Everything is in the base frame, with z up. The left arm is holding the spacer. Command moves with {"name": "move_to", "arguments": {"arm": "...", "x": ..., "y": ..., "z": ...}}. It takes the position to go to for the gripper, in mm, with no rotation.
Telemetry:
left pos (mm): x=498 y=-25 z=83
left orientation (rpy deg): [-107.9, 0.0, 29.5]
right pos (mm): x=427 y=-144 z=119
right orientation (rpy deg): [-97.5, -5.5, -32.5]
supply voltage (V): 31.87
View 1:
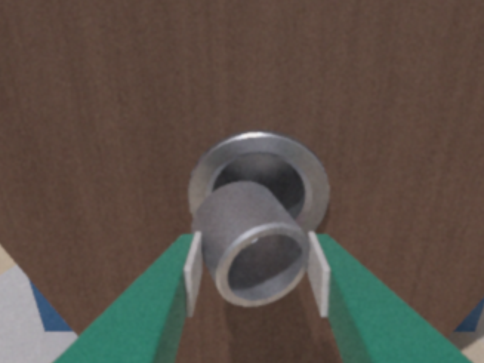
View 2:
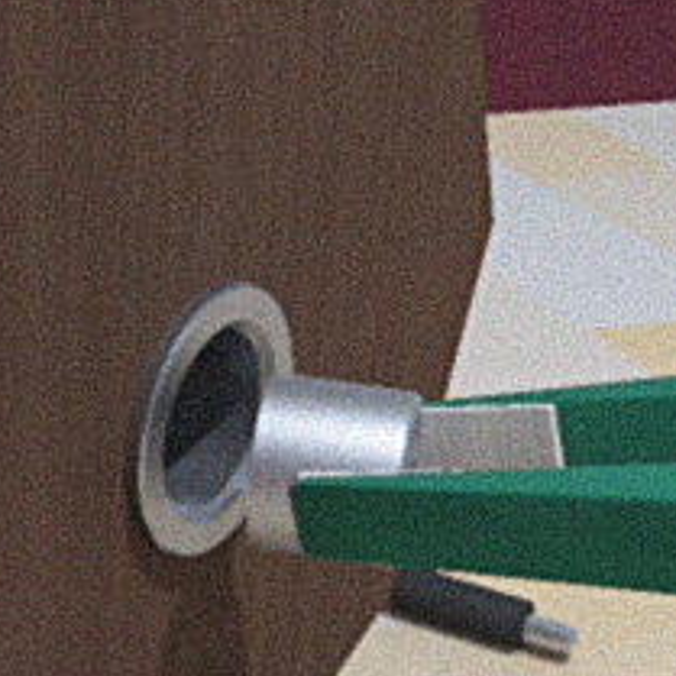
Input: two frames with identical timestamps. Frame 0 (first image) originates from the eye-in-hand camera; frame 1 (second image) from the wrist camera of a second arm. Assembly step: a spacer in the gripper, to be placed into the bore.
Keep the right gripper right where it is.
{"name": "move_to", "arguments": {"arm": "right", "x": 427, "y": -144, "z": 119}}
